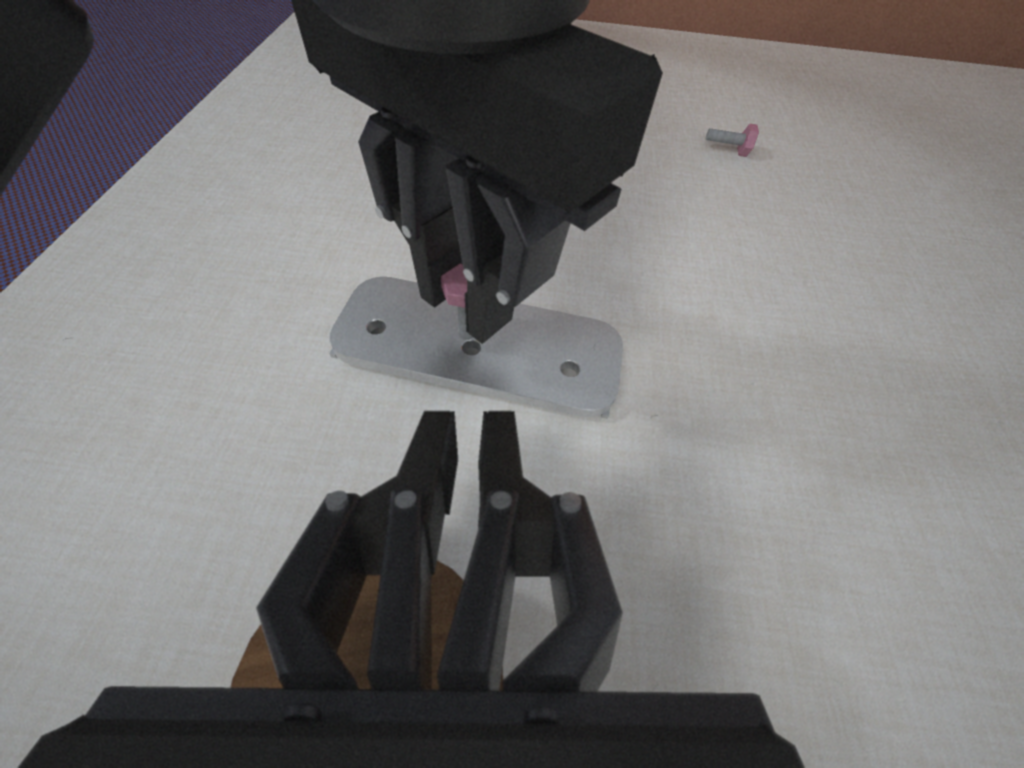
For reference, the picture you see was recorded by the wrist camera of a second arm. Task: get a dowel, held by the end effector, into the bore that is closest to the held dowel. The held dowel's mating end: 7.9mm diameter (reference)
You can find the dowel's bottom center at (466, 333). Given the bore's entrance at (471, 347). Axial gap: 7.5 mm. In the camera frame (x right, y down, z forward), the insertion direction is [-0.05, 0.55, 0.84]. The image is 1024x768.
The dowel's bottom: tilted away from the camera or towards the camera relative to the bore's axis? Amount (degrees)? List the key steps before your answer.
If it were straight, the dowel would be seen about 39° from end-on
It's seen about 41° from end-on
Its upper end leans 41 - 39 = 2° away from the camera, so its bottom points towards the camera
Answer: 2 deg towards

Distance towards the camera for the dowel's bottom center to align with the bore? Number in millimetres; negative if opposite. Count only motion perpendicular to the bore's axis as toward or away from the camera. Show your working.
Bottom at (466, 333), bore at (471, 347)
Gap along the axis ≈ 7.5 mm
Pushed straight in, it lands at (467, 343)
Its miss has a component of 3.8 px away from the camera
Scale that way ≈ 1.67 px/mm
Offset = 3.8 / 1.67 = 2.3 mm
Answer: 2.3

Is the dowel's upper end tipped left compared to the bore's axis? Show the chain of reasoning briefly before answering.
Bottom at (466, 333)
30 mm back along its center line: (466, 285)
If it were straight, that would be at (464, 286)
The difference has a component of 2.1 px right
At about 2.47 px/mm, that's 2.1 / 2.47 = 0.9 mm
Its upper end leans asin(0.9 / 30) = 2° that way, so its bottom points left
Answer: no

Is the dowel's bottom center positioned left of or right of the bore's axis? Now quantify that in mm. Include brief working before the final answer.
Bottom at (466, 333), bore at (471, 347)
Gap along the axis ≈ 7.5 mm
Pushed straight in, it lands at (467, 343)
Its miss has a component of 4.0 px left
Scale that way ≈ 2.11 px/mm
Offset = 4.0 / 2.11 = 1.9 mm
Answer: 1.9 mm left

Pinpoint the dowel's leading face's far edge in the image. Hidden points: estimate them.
(466, 327)

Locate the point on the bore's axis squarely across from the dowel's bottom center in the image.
(471, 337)
